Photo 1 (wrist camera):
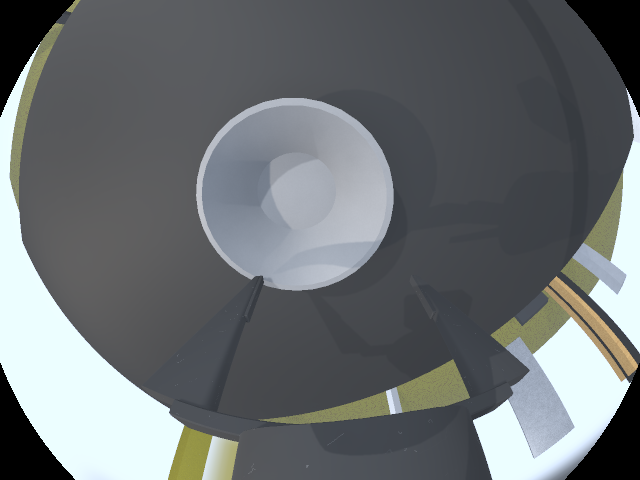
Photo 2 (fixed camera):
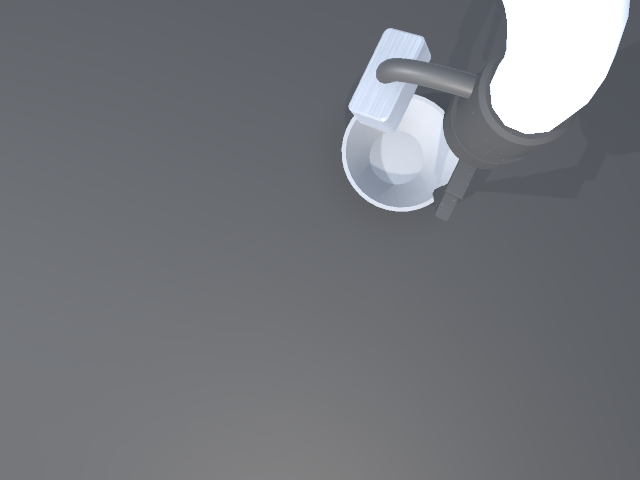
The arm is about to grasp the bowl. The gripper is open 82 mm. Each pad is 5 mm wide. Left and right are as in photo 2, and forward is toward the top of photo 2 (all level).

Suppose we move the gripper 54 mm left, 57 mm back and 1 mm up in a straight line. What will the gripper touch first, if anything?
Nothing
